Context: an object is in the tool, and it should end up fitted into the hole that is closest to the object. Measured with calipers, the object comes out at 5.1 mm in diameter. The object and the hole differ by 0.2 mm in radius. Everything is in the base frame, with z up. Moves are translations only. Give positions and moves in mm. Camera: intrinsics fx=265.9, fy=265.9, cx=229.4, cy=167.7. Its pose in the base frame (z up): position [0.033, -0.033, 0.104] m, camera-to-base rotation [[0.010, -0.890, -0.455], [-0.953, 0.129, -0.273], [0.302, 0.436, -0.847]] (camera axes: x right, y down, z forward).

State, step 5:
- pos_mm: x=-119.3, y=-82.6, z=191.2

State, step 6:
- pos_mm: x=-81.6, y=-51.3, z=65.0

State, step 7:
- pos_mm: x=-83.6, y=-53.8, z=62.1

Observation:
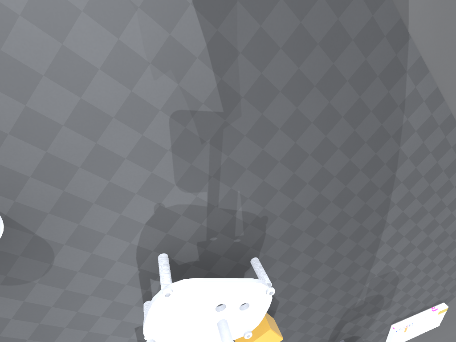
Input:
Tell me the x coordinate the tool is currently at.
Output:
-83.6 mm

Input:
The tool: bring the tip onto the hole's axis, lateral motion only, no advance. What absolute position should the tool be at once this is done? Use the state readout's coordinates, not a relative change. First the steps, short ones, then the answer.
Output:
Now at x=-83.6, y=-53.8, z=62.1
Move by x=0.1, y=-1.5, z=0.0
x: -83.6 + 0.1 = -83.5
y: -53.8 - 1.5 = -55.3
z: 62.1 + 0.0 = 62.1
So: x=-83.5, y=-55.3, z=62.1

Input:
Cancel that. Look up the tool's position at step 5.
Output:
x=-119.3, y=-82.6, z=191.2
